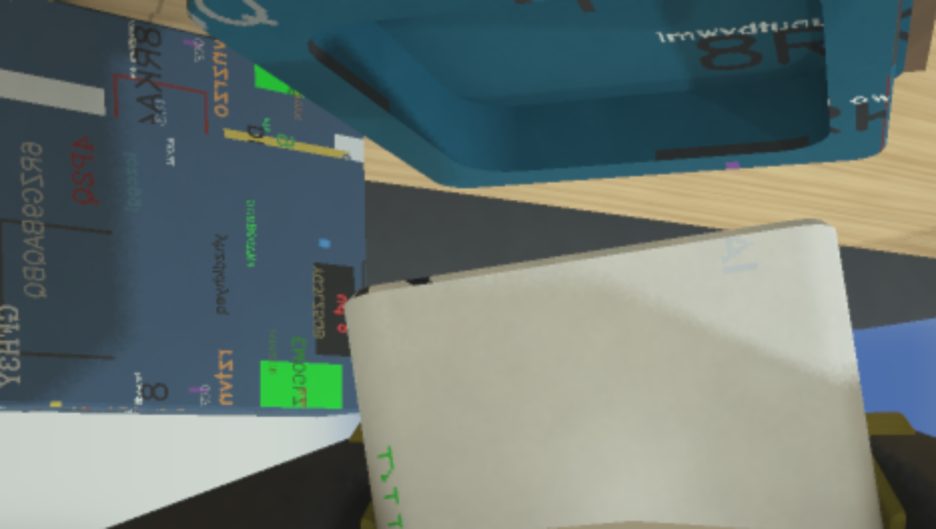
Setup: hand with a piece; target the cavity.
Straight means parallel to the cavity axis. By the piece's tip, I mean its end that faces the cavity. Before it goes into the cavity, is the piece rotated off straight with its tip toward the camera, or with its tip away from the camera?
It's rotated with its tip away from the camera.
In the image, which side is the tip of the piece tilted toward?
Left
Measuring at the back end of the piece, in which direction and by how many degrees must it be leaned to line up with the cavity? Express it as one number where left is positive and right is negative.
+8°
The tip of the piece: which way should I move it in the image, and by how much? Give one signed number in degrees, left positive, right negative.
-8°
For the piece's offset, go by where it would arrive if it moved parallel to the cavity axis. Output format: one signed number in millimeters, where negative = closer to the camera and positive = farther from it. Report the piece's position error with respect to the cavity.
-4.9
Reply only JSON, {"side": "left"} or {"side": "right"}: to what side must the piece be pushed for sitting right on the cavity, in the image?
{"side": "right"}
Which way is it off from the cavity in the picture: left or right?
Left
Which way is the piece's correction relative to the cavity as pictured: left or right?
Right
